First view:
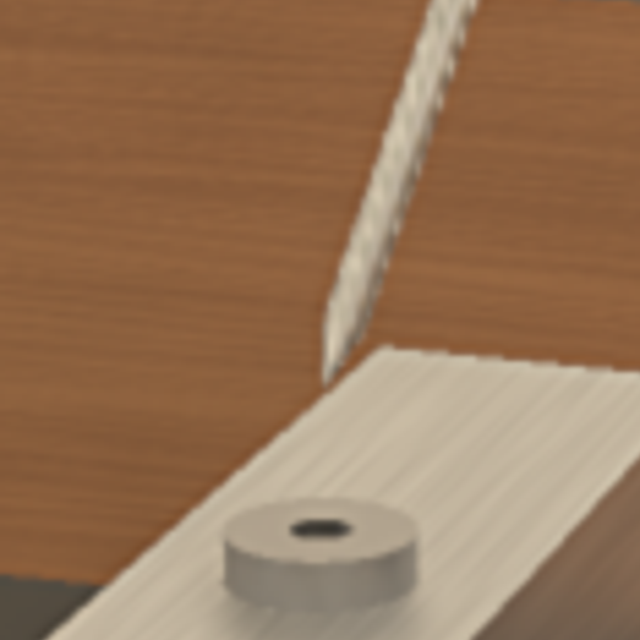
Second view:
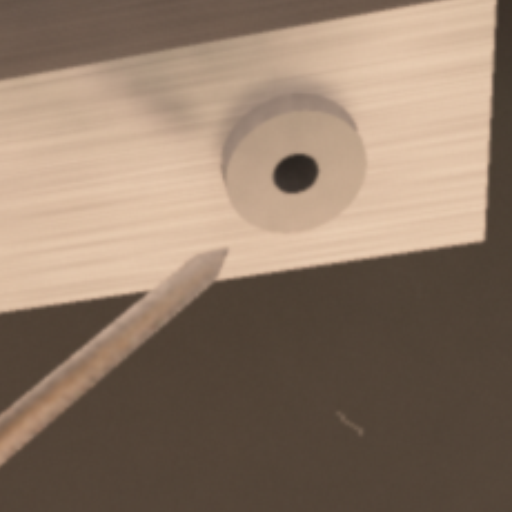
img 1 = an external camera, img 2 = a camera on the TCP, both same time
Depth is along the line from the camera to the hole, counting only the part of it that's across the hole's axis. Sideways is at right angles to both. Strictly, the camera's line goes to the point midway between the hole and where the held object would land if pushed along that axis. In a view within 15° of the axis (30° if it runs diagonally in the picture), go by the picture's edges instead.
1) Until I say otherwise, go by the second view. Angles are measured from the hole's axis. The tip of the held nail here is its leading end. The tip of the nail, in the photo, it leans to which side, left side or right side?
right

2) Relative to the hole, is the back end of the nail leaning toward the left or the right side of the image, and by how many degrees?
Toward the left side, 31 degrees

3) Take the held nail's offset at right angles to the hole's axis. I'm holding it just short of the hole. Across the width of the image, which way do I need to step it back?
To the right.

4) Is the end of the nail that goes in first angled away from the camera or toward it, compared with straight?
away

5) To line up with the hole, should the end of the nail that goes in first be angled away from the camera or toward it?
toward

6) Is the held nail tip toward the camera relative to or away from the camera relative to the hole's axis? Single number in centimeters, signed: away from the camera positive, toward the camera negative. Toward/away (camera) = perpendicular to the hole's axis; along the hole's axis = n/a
0.11

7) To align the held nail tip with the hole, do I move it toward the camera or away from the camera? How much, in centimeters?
toward, 0.11 cm
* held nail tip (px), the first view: (324, 384)
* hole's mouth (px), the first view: (321, 529)
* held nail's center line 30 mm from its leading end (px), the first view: (450, 12)
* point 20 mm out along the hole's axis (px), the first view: (319, 266)
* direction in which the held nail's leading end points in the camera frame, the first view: [-0.28, 0.93, -0.24]
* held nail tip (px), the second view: (226, 249)
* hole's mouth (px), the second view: (295, 173)
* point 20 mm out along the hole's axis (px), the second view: (329, 277)
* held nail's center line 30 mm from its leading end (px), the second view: (68, 382)
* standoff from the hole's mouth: 0.84 cm
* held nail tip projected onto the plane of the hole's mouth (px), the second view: (217, 207)
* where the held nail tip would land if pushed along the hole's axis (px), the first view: (325, 491)

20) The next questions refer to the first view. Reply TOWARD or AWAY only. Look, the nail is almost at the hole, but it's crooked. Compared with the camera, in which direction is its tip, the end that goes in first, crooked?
TOWARD
